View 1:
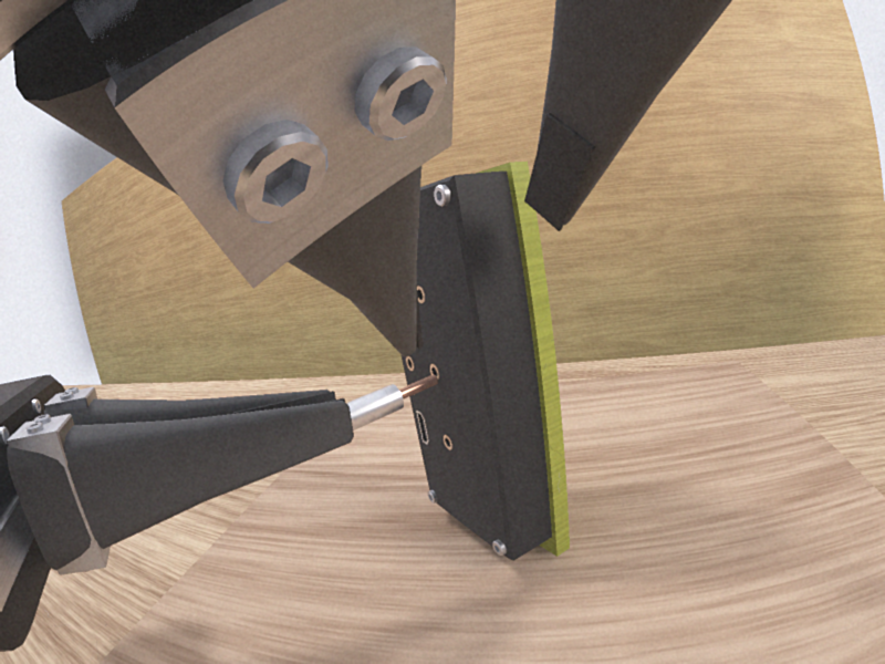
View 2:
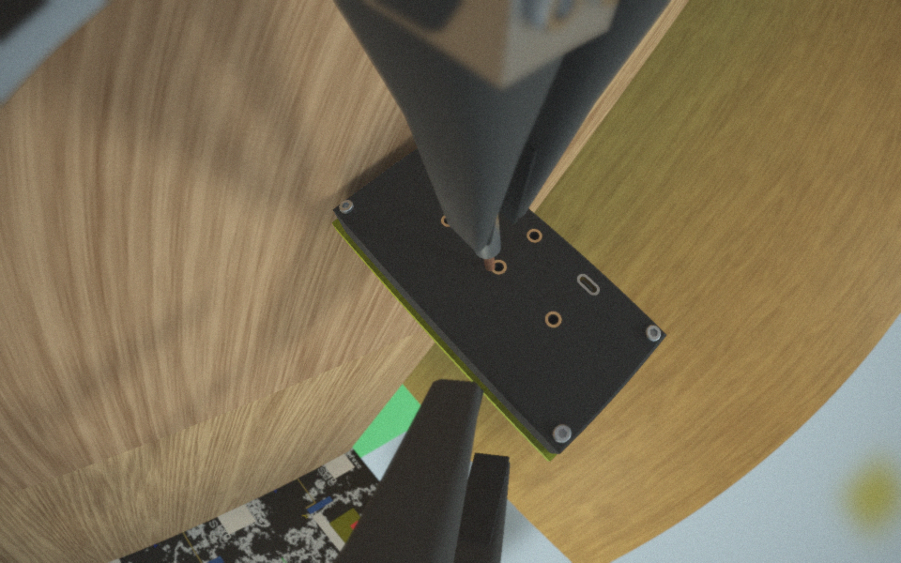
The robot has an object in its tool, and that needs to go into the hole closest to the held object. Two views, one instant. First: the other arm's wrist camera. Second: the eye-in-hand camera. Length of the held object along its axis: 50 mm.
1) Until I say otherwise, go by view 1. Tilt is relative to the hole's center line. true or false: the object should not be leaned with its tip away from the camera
true

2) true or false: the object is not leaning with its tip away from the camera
false

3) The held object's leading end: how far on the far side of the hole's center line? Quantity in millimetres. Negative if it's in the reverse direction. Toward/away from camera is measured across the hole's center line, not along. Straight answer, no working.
-2

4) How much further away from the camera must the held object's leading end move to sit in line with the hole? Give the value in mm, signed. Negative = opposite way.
2

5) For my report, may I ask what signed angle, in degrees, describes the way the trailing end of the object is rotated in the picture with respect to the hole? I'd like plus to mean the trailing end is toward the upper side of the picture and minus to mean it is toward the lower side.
-4°

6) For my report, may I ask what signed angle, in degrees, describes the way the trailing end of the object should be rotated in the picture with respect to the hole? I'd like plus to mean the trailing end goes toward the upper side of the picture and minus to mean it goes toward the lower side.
+4°
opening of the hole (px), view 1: (434, 372)
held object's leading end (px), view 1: (435, 378)
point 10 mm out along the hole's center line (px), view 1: (412, 379)
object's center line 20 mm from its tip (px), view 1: (391, 398)
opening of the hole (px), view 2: (498, 267)
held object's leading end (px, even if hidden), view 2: (490, 267)
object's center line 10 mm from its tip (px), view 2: (488, 256)
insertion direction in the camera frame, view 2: [0.07, 0.39, 0.92]
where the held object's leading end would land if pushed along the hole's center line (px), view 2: (490, 269)
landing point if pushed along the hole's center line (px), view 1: (439, 377)

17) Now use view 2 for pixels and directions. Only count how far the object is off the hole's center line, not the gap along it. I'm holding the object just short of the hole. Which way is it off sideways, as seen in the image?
Left.
